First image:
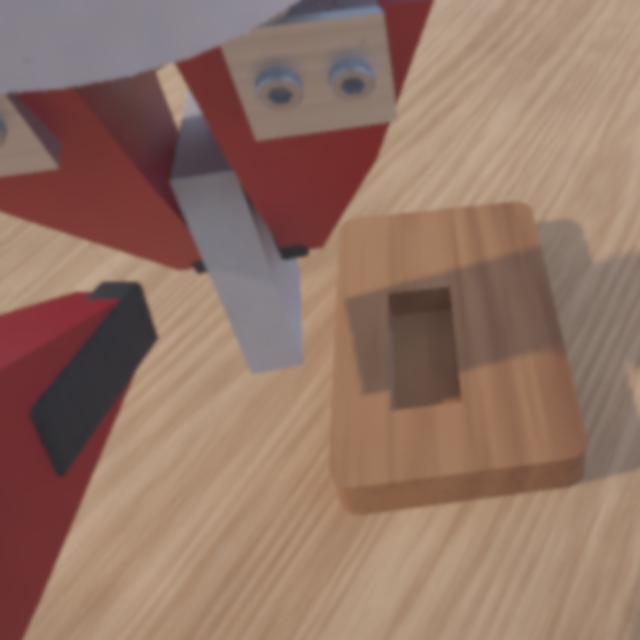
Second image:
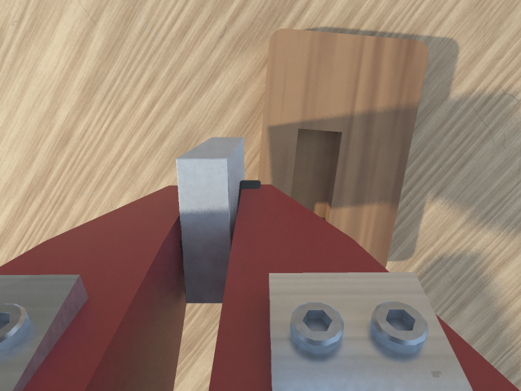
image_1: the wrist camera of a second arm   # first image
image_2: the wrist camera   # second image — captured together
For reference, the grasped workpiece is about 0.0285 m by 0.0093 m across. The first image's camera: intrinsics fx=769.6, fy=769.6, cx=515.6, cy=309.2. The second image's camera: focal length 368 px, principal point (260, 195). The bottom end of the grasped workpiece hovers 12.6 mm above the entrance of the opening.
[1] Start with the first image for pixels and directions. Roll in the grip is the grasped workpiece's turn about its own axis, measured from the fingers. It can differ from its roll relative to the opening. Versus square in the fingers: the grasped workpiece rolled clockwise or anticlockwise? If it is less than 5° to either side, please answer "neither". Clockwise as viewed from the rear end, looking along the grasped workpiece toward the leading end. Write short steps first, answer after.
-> Across its leading end, its midline runs from (253, 322) to (301, 313)
Square in the fingers, that would run from (253, 322) to (301, 313)
So it's rolled about 0°
Answer: neither

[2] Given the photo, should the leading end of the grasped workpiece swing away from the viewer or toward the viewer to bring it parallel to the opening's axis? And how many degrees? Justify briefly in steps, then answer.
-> Leading end at (277, 318)
30 mm back along its center line: (231, 189)
If it were straight, that would be at (233, 193)
The difference has a component of 4.7 px away from the viewer
At about 3.38 px/mm, that's 4.7 / 3.38 = 1.4 mm
Its rear end leans asin(1.4 / 30) = 3° that way, so its leading end points toward the viewer
Answer: Away, 3°

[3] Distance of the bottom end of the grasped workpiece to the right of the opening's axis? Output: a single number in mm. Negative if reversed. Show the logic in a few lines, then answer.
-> Leading end at (277, 318), opening at (422, 343)
Gap along the axis ≈ 12.6 mm
Pushed straight in, it lands at (292, 360)
Its miss has a component of 129.5 px to the left
Scale that way ≈ 4.91 px/mm
Offset = 129.5 / 4.91 = 26.4 mm
Answer: -26.4

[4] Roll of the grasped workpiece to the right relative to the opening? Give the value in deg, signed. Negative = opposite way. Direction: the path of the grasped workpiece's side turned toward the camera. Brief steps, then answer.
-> Across its leading end, its midline runs from (253, 322) to (301, 313)
Matched to the opening, that would run from (253, 321) to (301, 315)
So it's rolled about 5° to the right
Answer: 5
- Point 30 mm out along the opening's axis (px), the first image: (403, 233)
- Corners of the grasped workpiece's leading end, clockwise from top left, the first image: (255, 276), (300, 268), (303, 365), (251, 375)
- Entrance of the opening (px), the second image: (313, 180)
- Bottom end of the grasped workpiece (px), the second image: (229, 185)
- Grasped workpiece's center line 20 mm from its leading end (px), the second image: (220, 203)
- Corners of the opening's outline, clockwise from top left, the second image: (298, 128), (342, 132), (328, 229), (287, 226)
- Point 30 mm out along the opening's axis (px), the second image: (329, 210)
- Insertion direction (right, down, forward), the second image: [0.01, -0.29, 0.96]
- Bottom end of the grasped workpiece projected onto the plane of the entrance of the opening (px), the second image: (232, 175)

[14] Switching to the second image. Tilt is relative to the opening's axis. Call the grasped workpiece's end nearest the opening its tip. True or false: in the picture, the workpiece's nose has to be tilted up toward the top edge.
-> True
